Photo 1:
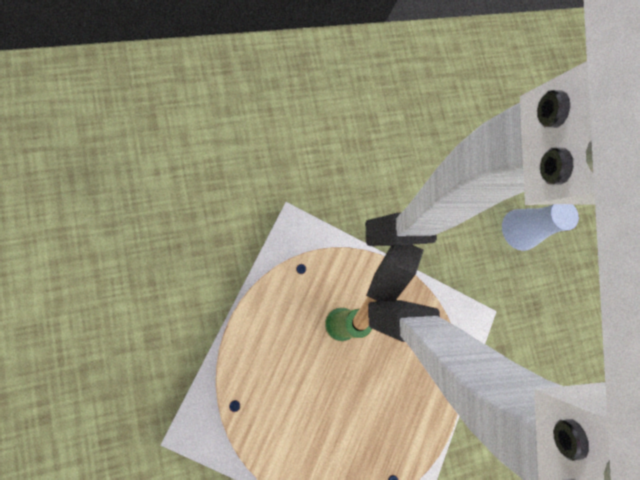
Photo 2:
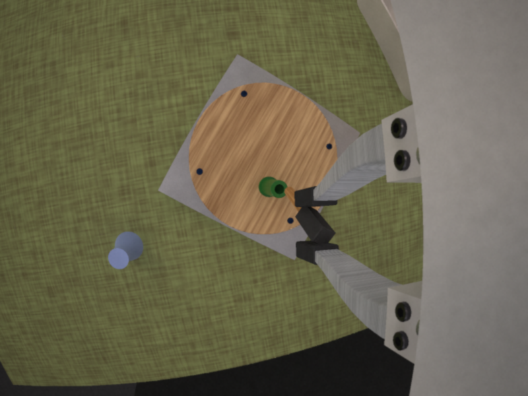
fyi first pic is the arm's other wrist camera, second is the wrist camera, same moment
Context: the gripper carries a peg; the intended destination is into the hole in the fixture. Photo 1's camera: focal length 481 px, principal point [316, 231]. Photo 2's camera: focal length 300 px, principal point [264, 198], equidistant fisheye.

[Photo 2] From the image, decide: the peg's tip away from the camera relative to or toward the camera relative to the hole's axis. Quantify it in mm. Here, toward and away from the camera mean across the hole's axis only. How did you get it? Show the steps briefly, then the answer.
Photo 2: tip at [288, 190], hole at [279, 189]
Photo 1: tip at [360, 322], hole at [359, 323]
Let g be the gap along the axis, d the offset away from photo 2's camera, and s the offset downward in photo 2
s ≈ -0.5 mm
In photo 2 it looks 6.5 mm out along the axis: 0.28 g + 0.96 d = 6.5
In photo 1 it looks 0.4 mm out along the axis: 0.29 g - 0.94 d + 0.21 s = 0.4
Solving: g = 12.2 mm, d = 3.2 mm
So: 3.2 mm away

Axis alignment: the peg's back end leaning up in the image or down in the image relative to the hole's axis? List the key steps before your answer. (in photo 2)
Tip at [288, 190]
50 mm back along its center line: [315, 226]
If it were straight, that would be at [317, 197]
The difference has a component of 29.3 px down in the image
At about 1.86 px/mm, that's 29.3 / 1.86 = 15.8 mm
Its back end leans asin(15.8 / 50) = 18° that way, so its tip points up in the image
So: Down

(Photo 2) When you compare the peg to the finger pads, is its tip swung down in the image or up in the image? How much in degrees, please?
27° up

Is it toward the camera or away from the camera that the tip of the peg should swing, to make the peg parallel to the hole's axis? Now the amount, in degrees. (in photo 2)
5° away
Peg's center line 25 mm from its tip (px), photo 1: [375, 299]
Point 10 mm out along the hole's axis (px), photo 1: [366, 322]
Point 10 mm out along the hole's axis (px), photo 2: [283, 190]
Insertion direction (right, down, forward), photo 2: [-0.22, -0.09, 0.97]
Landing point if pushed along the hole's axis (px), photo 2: [283, 189]
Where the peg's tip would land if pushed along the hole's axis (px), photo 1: [352, 323]
